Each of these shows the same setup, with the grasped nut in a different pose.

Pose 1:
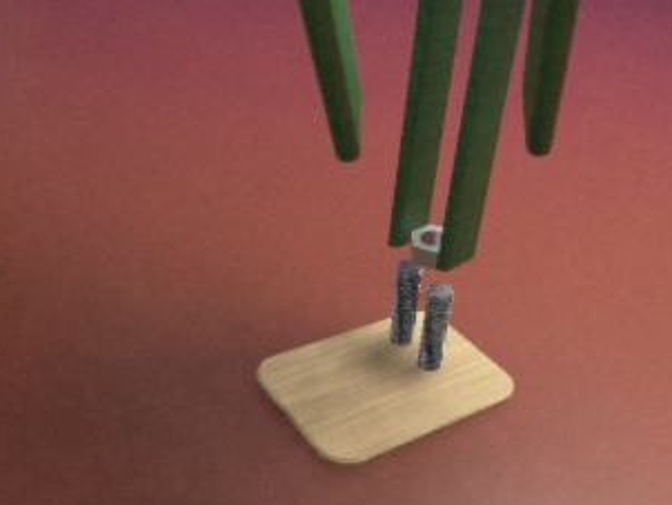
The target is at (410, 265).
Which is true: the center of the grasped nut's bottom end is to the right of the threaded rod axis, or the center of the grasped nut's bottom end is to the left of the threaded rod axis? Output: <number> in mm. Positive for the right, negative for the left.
6.5

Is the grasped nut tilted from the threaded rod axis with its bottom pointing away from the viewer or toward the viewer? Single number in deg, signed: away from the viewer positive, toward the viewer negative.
6

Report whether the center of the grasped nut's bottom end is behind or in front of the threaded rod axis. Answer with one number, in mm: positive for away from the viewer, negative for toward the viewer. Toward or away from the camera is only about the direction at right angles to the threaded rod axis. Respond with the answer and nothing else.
1.7

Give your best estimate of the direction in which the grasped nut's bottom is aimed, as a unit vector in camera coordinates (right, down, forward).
[-0.05, 0.73, 0.68]

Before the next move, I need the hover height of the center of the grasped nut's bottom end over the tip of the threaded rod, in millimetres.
2.9

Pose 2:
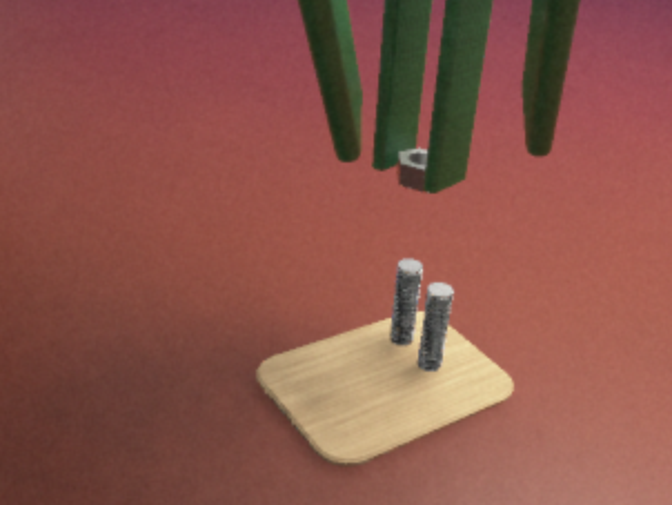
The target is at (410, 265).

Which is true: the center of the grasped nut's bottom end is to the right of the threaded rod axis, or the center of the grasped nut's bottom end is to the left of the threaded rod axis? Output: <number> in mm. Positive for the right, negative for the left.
0.0

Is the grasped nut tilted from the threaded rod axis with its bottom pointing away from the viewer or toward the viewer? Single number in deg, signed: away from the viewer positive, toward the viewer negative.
0

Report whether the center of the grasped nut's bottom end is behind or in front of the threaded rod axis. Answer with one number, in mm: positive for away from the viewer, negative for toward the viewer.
0.0

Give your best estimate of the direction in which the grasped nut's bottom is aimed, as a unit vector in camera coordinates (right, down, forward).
[-0.12, 0.79, 0.60]

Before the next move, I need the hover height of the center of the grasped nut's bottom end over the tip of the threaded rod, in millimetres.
27.5

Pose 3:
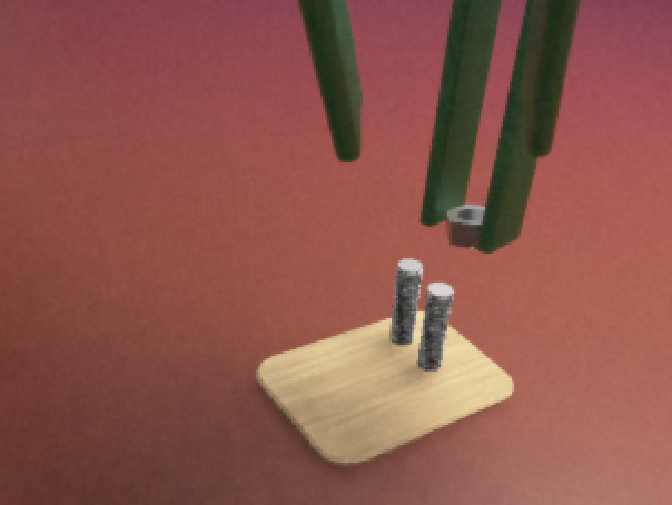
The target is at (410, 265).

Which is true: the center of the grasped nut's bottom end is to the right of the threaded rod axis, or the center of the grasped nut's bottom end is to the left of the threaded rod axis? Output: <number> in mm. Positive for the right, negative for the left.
16.3

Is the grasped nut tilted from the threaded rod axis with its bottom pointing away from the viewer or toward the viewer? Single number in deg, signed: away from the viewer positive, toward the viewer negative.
-5

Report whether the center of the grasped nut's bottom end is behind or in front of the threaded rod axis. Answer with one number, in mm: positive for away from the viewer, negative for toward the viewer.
-21.1

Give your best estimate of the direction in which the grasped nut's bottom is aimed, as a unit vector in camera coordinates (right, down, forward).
[0.01, 0.85, 0.53]

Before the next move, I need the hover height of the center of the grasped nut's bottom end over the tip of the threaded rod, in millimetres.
23.0

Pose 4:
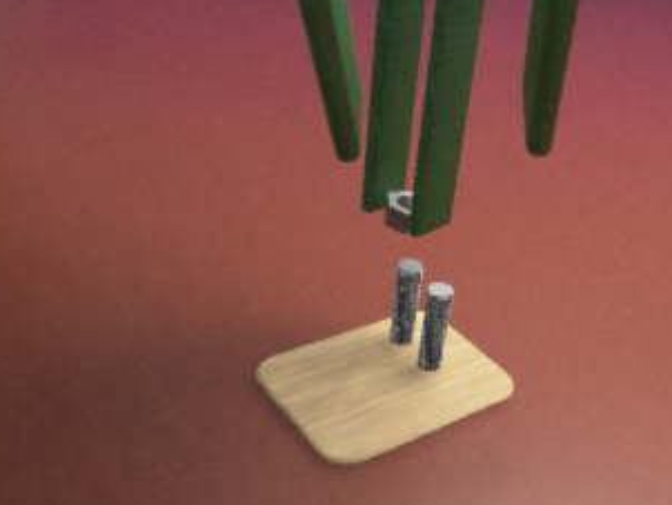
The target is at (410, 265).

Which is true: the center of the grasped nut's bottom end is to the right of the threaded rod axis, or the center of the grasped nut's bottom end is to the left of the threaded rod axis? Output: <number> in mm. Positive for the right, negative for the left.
-3.0

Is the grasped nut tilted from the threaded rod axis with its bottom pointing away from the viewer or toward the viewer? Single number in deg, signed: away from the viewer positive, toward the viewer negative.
2

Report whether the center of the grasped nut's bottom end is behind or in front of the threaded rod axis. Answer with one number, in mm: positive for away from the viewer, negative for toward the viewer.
1.5

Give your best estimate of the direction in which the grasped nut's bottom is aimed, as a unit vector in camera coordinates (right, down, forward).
[-0.25, 0.75, 0.62]

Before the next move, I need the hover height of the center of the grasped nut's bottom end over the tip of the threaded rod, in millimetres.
13.1

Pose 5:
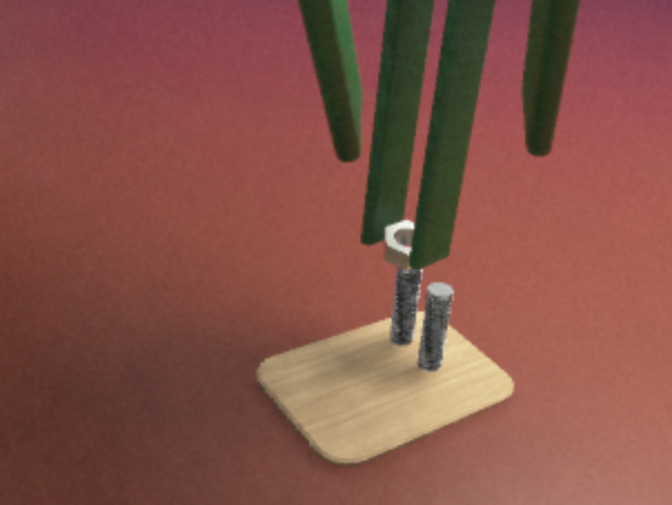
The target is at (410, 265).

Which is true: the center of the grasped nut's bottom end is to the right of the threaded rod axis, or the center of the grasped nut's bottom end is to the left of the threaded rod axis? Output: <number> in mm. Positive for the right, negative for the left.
-2.0

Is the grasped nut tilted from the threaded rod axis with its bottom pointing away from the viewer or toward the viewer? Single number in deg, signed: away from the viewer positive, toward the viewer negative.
14

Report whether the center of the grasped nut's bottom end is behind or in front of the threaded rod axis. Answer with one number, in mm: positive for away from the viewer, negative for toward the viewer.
-0.7

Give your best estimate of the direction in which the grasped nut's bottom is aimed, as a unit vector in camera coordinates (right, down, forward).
[-0.17, 0.61, 0.78]

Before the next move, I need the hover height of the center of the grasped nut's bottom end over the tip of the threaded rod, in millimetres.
4.0

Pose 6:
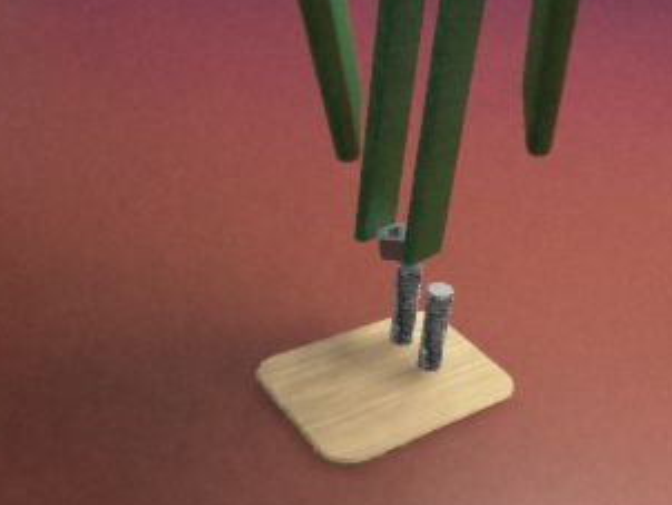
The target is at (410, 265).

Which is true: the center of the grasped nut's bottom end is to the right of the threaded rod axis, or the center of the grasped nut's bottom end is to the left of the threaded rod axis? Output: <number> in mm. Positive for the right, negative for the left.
-3.2

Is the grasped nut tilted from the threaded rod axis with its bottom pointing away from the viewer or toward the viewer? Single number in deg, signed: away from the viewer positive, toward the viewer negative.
-6

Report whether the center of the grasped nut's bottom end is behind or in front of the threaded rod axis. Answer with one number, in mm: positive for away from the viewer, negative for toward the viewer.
0.8

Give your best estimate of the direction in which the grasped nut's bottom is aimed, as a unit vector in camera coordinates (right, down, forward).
[0.06, 0.86, 0.51]

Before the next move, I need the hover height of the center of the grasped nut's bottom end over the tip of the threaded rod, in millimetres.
3.4

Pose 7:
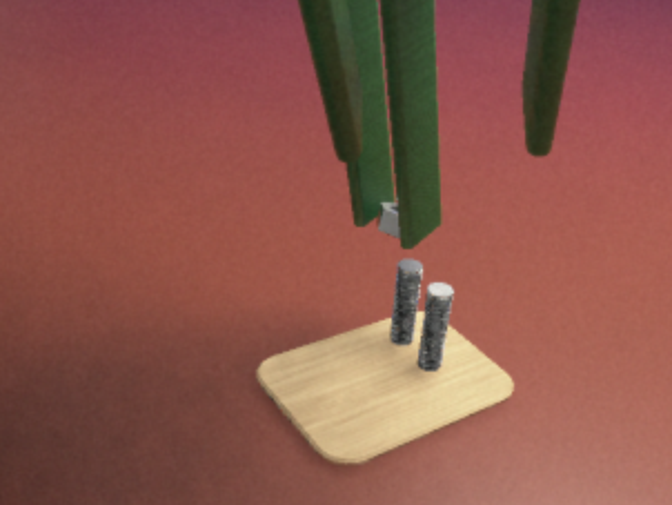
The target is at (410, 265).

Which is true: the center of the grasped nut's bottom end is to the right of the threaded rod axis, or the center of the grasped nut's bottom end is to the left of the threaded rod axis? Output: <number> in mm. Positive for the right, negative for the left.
-5.1

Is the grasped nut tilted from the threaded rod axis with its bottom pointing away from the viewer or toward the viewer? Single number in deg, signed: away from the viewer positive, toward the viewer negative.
-13

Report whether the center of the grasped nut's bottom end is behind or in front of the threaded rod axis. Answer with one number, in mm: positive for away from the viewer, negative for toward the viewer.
4.0

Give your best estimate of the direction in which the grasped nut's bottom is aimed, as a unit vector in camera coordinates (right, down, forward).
[-0.30, 0.87, 0.39]

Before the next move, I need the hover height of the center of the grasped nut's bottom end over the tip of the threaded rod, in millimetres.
8.5

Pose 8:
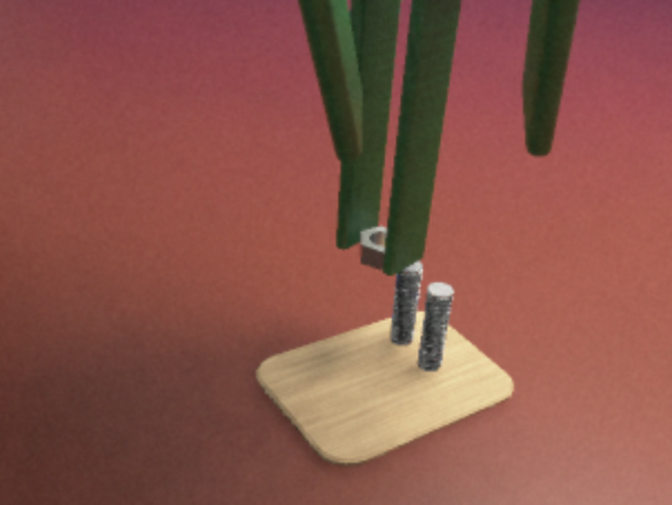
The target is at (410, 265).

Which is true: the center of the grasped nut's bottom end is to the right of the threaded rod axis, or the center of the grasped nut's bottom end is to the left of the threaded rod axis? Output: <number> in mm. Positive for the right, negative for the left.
-9.0

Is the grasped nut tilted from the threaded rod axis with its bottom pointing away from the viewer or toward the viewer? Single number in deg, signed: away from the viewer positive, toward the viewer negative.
2

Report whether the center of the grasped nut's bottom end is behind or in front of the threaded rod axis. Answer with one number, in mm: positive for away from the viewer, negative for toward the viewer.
-1.3

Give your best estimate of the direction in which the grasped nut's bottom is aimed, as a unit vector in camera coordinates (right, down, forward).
[-0.13, 0.76, 0.63]

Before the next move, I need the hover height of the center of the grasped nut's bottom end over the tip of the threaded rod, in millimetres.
1.9
